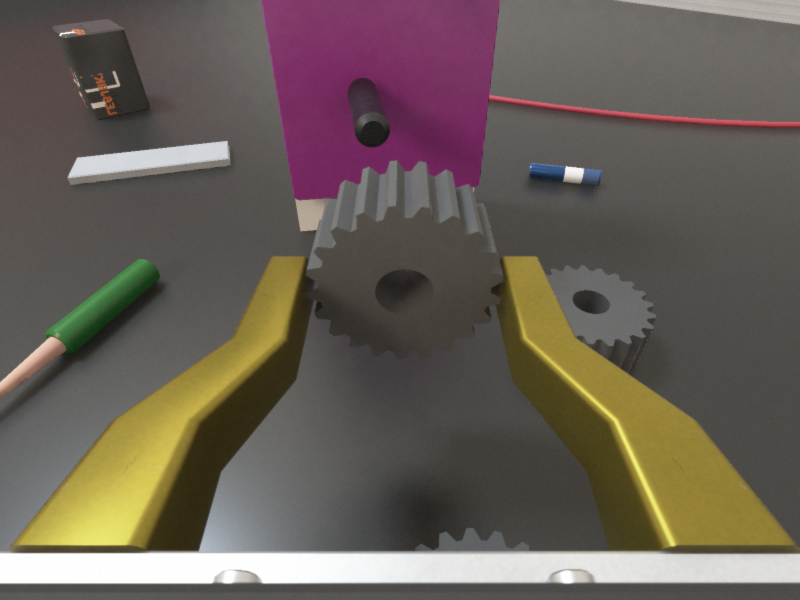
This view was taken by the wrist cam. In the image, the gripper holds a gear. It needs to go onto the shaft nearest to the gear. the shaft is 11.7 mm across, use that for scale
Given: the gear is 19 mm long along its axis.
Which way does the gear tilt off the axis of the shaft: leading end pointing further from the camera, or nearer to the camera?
Further
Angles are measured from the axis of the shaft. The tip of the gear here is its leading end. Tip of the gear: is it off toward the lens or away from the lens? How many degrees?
Away from the lens, 2.1°
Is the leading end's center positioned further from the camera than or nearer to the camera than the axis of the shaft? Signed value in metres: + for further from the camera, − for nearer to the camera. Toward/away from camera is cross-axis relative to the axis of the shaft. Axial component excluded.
0.0038
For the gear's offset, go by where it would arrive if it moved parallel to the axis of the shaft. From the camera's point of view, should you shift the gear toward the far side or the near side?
The near side
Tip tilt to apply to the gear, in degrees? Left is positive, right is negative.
+8.4°
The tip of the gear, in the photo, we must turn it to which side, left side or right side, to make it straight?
left
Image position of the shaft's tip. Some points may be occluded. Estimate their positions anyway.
(373, 132)
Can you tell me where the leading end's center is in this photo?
(404, 241)
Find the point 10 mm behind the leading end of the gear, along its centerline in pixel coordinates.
(404, 266)
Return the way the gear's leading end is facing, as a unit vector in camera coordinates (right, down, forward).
[0.00, -0.66, 0.75]
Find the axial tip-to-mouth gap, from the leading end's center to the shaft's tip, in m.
0.0580
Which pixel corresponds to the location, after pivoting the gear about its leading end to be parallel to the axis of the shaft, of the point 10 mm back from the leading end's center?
(411, 266)
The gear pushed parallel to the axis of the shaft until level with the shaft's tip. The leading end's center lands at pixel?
(377, 143)
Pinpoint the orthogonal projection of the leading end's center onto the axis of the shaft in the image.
(398, 229)
